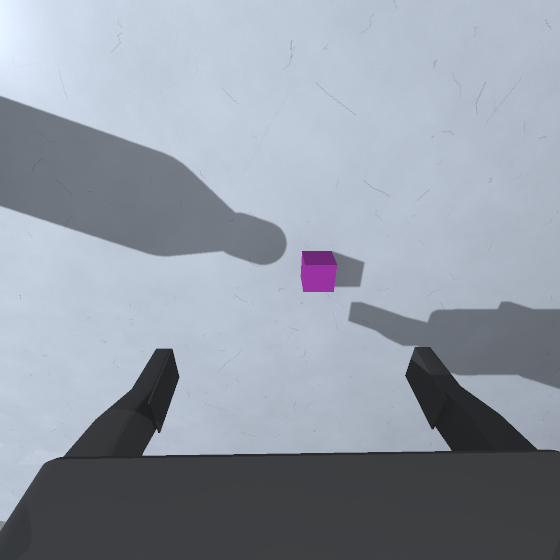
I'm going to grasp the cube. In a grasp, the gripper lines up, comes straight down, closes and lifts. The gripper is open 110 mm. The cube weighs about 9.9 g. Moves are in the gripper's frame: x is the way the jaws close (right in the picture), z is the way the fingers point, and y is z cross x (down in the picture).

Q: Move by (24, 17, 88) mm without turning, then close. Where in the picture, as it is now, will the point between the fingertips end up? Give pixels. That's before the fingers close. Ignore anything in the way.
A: (316, 291)

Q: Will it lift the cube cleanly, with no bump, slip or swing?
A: Yes.

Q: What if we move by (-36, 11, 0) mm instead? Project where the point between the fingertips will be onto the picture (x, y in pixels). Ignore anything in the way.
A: (220, 378)

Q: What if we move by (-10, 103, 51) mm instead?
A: (273, 405)

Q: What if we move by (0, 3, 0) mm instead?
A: (292, 366)

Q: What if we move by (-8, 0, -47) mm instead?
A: (278, 471)
